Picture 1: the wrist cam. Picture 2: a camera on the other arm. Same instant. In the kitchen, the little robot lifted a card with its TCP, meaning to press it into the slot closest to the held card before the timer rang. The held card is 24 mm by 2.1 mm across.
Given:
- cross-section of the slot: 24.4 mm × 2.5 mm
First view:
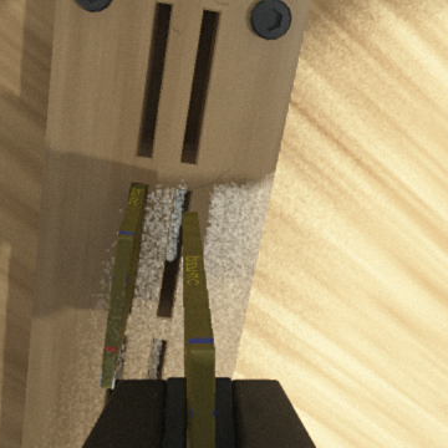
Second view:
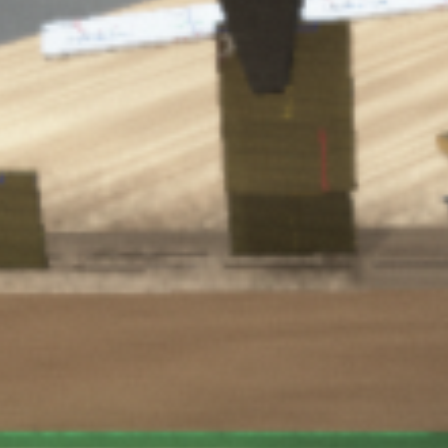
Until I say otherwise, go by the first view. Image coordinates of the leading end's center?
(190, 289)

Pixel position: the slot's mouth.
(173, 256)

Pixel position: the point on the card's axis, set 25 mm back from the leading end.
(198, 414)

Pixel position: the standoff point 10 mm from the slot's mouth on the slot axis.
(170, 288)

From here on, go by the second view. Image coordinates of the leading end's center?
(291, 191)

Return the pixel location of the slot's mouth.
(284, 265)

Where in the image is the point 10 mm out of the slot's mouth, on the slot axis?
(280, 213)

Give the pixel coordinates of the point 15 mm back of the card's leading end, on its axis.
(287, 112)

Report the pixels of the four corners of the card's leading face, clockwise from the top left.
(225, 191), (357, 188), (357, 192), (224, 194)

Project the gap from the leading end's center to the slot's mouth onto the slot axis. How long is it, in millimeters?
15.0 mm

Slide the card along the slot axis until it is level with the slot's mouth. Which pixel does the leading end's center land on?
(298, 269)

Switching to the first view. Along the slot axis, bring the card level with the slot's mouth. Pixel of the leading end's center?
(191, 242)

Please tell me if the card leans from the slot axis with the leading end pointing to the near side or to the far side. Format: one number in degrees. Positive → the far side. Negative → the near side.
2.5

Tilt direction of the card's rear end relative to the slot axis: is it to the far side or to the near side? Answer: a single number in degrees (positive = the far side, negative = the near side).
-2.5

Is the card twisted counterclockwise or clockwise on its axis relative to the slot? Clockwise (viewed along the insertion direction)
Counterclockwise

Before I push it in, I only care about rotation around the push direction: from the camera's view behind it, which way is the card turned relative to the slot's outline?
Counterclockwise

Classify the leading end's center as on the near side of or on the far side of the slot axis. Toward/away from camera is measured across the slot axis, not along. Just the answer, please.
Near side

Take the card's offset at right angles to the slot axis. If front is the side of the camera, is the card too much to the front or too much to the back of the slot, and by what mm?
Too much to the front, 2.9 mm.

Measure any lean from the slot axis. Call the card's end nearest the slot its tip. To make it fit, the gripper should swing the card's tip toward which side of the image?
Right

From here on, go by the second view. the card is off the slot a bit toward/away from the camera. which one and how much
toward, 3.4 mm

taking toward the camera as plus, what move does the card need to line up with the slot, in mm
-3.4 mm
